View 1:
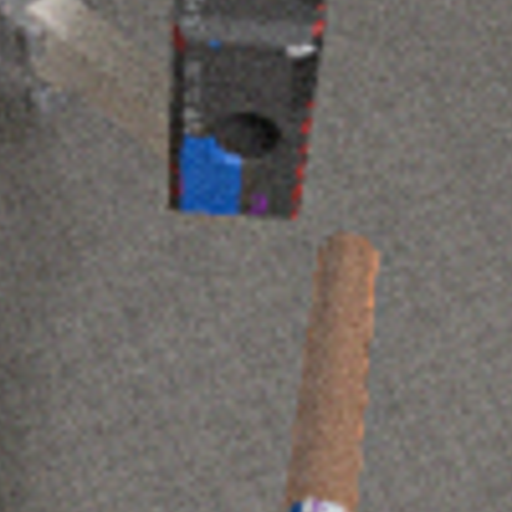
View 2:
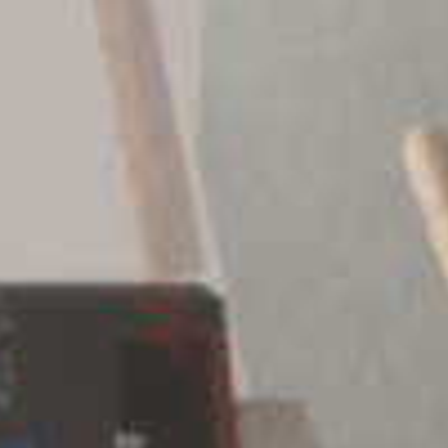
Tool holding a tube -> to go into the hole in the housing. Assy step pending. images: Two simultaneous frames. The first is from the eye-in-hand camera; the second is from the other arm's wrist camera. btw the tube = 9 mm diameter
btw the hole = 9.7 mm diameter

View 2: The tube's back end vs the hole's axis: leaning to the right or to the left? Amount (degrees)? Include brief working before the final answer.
Leading end at (176, 277)
30 mm back along its center line: (137, 80)
If it were straight, that would be at (160, 84)
The difference has a component of 23.3 px to the left
At about 6.34 px/mm, that's 23.3 / 6.34 = 3.7 mm
Its back end leans asin(3.7 / 30) = 7° that way, so its leading end points to the right
So: 7° left
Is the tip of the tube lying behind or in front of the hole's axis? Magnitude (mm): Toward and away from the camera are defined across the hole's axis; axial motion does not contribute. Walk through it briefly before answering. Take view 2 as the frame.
View 2: leading end at (176, 277), hole at (57, 291)
View 1: leading end at (347, 252), hole at (245, 139)
Let g be the gap along the axis, d the offset away from view 2's camera, and s the offset to the right in view 2
s ≈ 16.7 mm
In view 2 it looks 1.9 mm out along the axis: 0.99 g - 0.11 d + 0.01 s = 1.9
In view 1 it looks 17.0 mm across the axis (right is positive): 0.99 d - 0.17 s = 17.0
Solving: g = 4.0 mm, d = 20.0 mm
So: 20.0 mm behind
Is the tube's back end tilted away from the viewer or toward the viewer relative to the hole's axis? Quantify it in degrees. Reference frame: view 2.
7° toward
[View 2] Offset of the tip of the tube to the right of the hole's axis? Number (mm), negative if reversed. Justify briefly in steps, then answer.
Leading end at (176, 277), hole at (57, 291)
Gap along the axis ≈ 4.0 mm
Pushed straight in, it lands at (179, 305)
Its miss has a component of 120.2 px to the right
Scale that way ≈ 7.19 px/mm
Offset = 120.2 / 7.19 = 16.7 mm
So: 16.7
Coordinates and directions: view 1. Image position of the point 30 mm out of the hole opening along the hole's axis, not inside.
(236, 302)
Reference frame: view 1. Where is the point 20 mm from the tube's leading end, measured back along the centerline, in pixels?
(337, 344)
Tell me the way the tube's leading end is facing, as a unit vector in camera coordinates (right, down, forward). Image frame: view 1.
[0.16, -0.60, 0.78]
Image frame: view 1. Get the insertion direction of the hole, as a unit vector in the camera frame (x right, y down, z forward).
[0.06, -0.72, 0.70]
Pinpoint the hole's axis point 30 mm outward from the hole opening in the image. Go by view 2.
(49, 75)
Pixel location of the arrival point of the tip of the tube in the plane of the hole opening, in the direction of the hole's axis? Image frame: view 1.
(347, 232)
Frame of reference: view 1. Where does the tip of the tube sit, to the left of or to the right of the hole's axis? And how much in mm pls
15.7 mm right
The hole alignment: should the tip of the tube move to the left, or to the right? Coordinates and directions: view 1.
Left
